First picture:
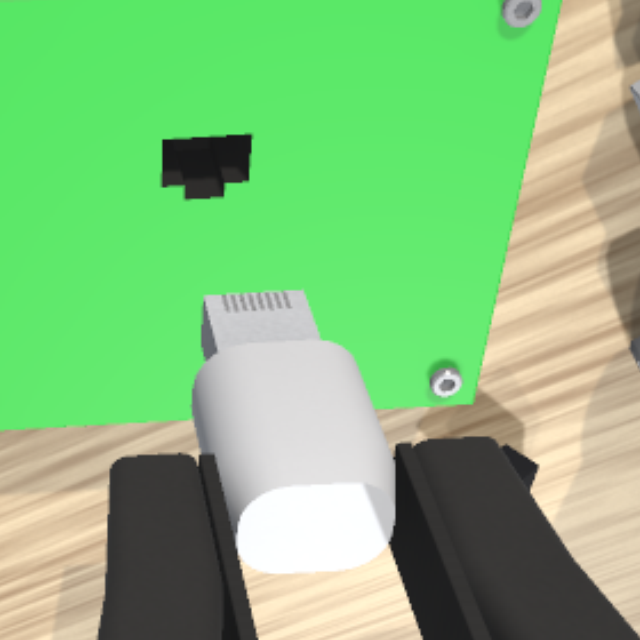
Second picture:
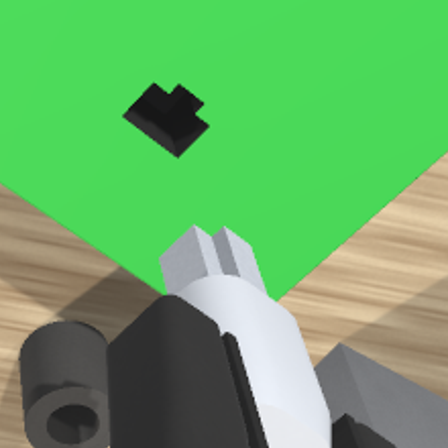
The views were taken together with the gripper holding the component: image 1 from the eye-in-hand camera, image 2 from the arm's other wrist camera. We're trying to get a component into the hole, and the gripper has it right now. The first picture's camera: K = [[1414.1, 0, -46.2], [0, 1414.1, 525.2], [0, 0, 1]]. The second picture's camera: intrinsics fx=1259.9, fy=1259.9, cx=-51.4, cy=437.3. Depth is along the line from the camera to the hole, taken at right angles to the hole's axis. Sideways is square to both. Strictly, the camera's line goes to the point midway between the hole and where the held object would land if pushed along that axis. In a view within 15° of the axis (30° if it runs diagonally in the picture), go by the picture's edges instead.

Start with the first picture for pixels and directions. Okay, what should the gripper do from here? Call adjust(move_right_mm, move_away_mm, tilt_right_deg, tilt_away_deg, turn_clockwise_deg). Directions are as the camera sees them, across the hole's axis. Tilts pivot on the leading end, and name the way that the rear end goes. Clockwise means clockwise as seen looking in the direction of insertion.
adjust(0.2, 0.2, 0, 0, 0)
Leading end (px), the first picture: [250, 315]
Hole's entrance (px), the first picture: [206, 160]
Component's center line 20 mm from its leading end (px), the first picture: [281, 417]
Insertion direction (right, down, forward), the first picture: [-0.01, -0.66, 0.75]
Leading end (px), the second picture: [207, 262]
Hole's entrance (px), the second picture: [165, 121]
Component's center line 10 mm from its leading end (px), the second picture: [219, 306]
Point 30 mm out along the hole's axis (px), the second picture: [195, 223]
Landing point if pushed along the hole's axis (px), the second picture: [166, 122]
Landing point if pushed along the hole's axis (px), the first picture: [204, 160]
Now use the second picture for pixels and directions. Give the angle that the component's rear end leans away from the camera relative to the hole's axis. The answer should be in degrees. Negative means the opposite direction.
0
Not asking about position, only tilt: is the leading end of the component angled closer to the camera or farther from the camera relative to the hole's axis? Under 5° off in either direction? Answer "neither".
neither
